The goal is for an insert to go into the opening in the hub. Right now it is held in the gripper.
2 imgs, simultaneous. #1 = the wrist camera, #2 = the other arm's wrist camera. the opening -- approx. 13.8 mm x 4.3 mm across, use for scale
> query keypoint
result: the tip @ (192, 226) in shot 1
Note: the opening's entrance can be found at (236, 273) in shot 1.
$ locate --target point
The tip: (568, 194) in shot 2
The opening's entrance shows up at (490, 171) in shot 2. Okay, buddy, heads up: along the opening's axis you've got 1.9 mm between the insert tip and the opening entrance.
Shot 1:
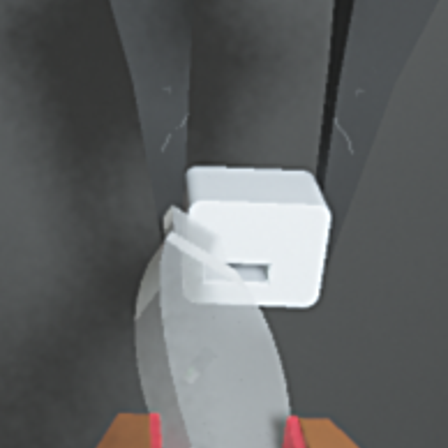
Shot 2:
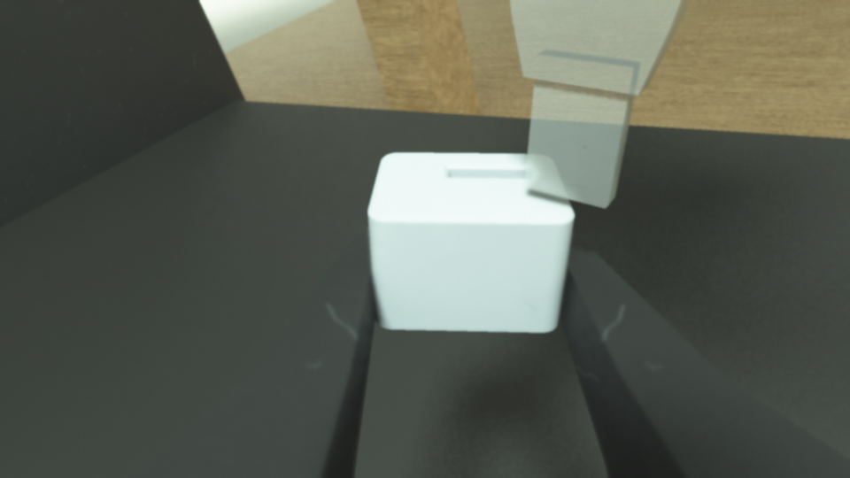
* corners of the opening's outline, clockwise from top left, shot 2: (448, 165), (530, 166), (533, 177), (448, 176)
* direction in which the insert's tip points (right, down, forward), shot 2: [0.01, 0.85, 0.53]
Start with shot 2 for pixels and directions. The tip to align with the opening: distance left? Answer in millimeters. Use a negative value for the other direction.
12.3
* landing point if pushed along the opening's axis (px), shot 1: (192, 222)
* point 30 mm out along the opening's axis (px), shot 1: (251, 342)
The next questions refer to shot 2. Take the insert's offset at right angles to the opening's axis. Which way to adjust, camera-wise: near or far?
Far.
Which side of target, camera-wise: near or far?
Near.
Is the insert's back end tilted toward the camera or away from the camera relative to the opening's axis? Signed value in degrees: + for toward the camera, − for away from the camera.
0
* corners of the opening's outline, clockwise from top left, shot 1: (206, 263), (269, 265), (267, 283), (204, 281)
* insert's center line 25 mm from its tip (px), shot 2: (594, 13)
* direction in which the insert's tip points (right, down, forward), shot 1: [-0.03, -0.54, 0.84]
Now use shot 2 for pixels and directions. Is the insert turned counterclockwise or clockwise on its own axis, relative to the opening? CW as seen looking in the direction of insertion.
clockwise
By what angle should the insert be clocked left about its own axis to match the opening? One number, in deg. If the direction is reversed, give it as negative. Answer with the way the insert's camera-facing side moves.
-31
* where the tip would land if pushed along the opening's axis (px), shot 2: (566, 205)
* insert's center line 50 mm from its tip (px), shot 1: (209, 345)
